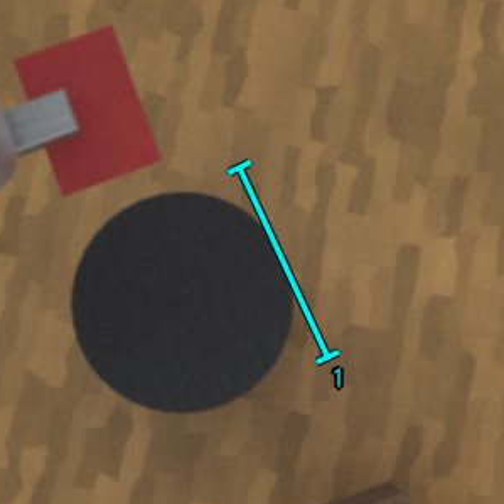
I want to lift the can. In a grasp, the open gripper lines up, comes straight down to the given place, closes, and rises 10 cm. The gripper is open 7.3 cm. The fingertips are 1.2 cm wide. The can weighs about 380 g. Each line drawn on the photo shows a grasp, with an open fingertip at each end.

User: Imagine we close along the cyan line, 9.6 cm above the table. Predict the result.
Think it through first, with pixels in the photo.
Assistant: Open fingertips: (239, 167) and (327, 357)
Way in: clear.
The fingers overlap it by 1.4 cm from their tips.
They meet a corner or a slope.
That's too steep for friction to hold.
Answer: It slips out as the fingers close.
